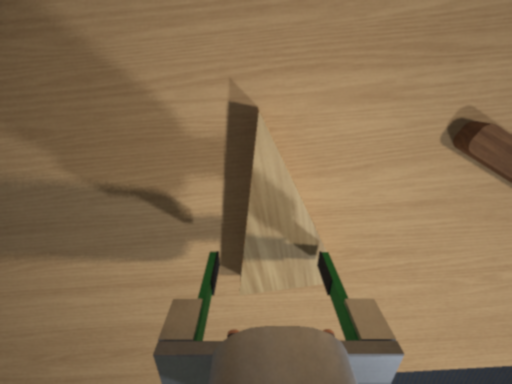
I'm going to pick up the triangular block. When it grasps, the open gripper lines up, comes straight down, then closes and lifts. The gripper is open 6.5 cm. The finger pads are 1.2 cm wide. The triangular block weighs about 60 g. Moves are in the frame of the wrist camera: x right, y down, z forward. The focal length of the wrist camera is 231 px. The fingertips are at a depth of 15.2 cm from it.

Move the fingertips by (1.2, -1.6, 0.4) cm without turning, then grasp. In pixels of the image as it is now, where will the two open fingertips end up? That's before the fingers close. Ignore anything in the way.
(237, 233) and (333, 233)

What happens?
It's held firmly, and lifts cleanly.
